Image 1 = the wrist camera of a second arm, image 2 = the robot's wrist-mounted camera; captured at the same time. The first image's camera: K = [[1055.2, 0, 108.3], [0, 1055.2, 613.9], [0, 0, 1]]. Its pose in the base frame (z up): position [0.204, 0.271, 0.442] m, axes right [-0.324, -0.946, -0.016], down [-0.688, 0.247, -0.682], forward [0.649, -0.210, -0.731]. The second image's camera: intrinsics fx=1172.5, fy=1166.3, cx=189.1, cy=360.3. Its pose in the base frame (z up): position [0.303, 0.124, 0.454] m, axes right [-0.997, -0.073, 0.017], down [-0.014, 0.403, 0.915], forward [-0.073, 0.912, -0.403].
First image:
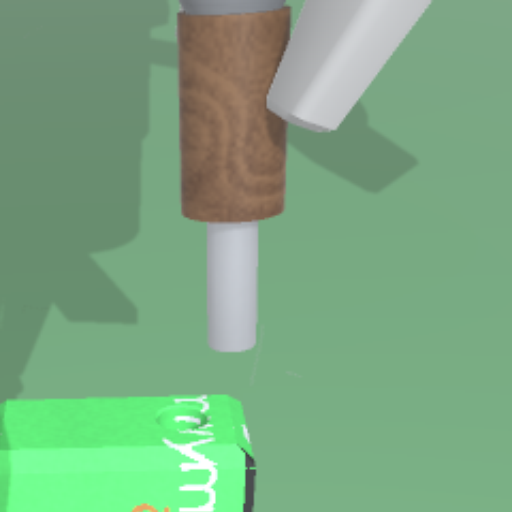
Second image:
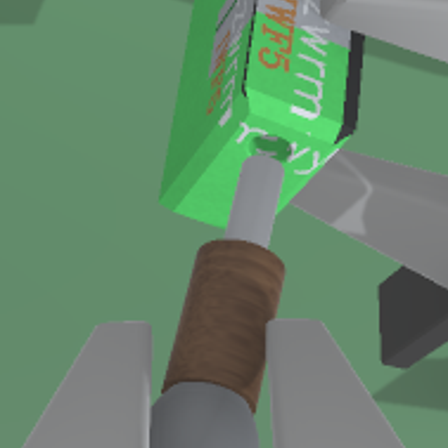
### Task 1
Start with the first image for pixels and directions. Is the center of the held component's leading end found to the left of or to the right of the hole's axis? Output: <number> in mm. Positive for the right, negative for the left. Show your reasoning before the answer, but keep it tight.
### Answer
Tip at [231, 344], hole at [182, 417]
Gap along the axis ≈ 6.6 mm
Pushed straight in, it lands at [228, 405]
Its miss has a component of 46.1 px to the right
Scale that way ≈ 9.89 px/mm
Offset = 46.1 / 9.89 = 4.7 mm
So: 4.7

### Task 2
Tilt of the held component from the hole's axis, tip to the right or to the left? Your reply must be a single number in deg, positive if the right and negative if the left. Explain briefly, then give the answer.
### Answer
Tip at [231, 344]
20 mm back along its center line: [233, 123]
If it were straight, that would be at [242, 126]
The difference has a component of 9.1 px to the left
At about 11.5 px/mm, that's 9.1 / 11.5 = 0.8 mm
Its back end leans asin(0.8 / 20) = 2° that way, so its tip points to the right
So: 2

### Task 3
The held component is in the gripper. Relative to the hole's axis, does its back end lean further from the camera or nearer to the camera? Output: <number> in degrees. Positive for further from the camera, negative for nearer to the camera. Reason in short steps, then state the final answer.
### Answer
Tip at [231, 344]
20 mm back along its center line: [233, 123]
If it were straight, that would be at [242, 126]
The difference has a component of 4.1 px further from the camera
At about 2.84 px/mm, that's 4.1 / 2.84 = 1.4 mm
Its back end leans asin(1.4 / 20) = 4° that way, so its tip points nearer to the camera
So: 4

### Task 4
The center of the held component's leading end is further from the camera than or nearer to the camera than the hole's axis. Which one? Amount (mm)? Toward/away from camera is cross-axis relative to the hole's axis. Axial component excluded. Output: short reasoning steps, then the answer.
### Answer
The first image: tip at [231, 344], hole at [182, 417]
The second image: tip at [263, 167], hole at [269, 150]
Let g be the gap along the axis, d the offset away from the first image's camera, and s the offset to the right in the first image
s ≈ 4.7 mm
In the first image it looks 7.1 mm out along the axis: 0.89 g + 0.46 d - 0.01 s = 7.1
In the second image it looks -0.4 mm across the axis (right is positive): -0.89 d + 0.46 s = -0.4
Solving: g = 6.5 mm, d = 2.9 mm
So: further, 2.9 mm
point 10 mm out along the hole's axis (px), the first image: [184, 321]
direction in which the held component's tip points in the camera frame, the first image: [0.06, 0.83, 0.55]
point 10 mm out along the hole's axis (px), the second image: [260, 222]
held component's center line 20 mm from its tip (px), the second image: [226, 325]
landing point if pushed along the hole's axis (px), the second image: [269, 120]
